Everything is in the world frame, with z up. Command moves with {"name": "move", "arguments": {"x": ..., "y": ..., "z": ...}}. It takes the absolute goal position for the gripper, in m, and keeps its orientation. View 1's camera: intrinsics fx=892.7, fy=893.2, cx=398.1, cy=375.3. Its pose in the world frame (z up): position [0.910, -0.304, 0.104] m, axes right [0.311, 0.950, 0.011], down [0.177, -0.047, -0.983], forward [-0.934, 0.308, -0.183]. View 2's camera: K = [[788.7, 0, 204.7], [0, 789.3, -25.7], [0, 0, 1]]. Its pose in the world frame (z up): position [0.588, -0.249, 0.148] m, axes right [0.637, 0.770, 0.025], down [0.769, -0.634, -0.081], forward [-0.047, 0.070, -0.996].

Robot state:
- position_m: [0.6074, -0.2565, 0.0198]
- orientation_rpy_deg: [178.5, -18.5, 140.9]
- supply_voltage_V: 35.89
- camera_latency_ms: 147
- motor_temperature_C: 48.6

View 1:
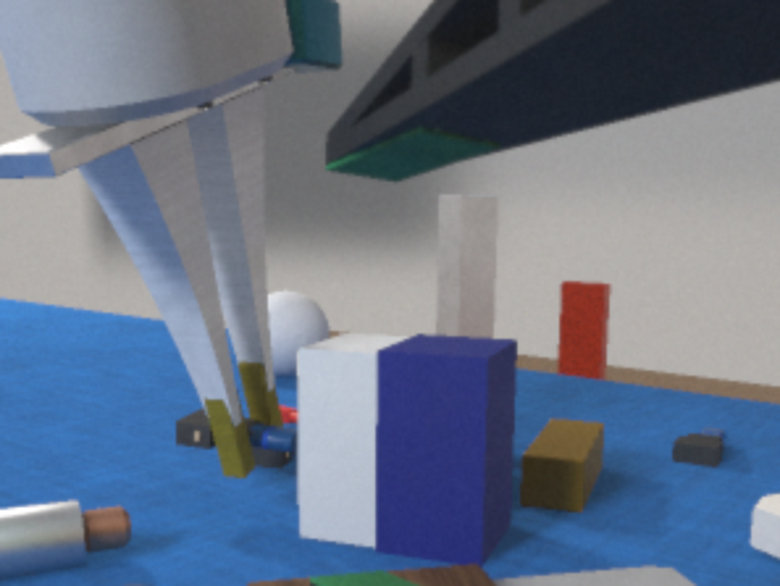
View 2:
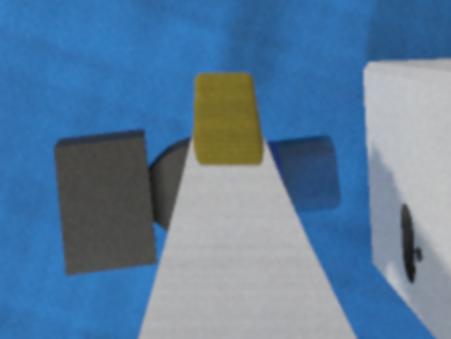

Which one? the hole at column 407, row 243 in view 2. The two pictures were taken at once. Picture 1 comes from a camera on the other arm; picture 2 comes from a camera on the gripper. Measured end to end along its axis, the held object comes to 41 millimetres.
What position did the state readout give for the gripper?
[0.6074, -0.2565, 0.0198]

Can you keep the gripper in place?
{"name": "move", "arguments": {"x": 0.6074, "y": -0.2565, "z": 0.0198}}

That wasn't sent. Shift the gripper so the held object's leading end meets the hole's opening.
{"name": "move", "arguments": {"x": 0.6225, "y": -0.2548, "z": 0.0206}}
